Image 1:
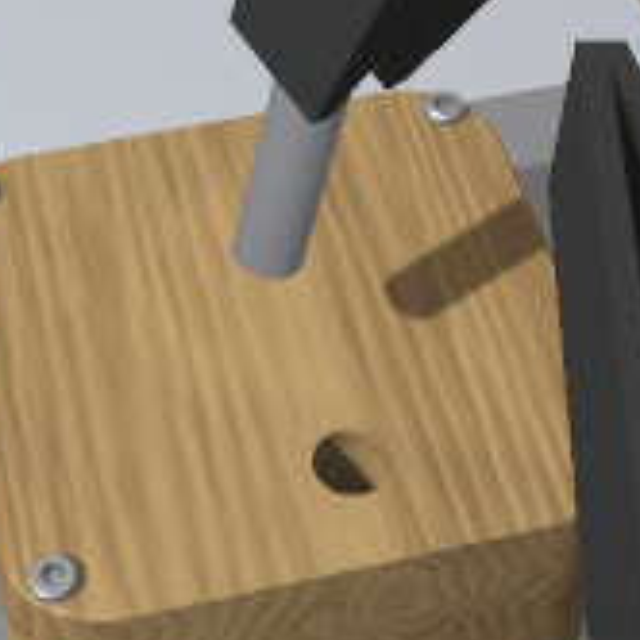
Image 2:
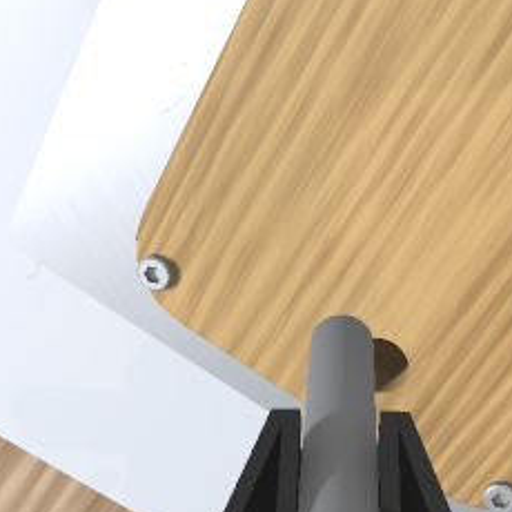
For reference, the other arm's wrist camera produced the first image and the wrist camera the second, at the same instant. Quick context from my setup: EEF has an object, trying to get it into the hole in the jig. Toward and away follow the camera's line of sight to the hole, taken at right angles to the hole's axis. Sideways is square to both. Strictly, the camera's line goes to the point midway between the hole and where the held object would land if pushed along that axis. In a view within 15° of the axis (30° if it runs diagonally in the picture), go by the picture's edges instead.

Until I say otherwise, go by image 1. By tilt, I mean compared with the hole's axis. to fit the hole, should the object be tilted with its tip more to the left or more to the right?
right

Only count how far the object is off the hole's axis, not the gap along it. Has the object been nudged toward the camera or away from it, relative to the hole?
Away from it

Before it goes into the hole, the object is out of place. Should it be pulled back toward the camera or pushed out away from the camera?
Pulled back

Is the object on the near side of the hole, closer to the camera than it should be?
No

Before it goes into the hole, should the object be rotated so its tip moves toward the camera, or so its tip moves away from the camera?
It should be rotated so its tip moves away from the camera.

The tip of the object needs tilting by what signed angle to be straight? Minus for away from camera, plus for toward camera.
-10°

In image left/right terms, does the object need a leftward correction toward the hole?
No
